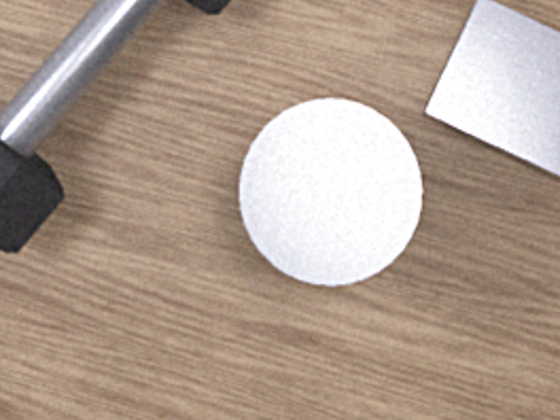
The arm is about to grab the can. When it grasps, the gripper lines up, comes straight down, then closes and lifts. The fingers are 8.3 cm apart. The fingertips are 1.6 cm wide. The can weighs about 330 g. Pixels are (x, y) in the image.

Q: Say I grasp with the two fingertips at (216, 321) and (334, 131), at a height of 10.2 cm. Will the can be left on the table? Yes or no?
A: Yes
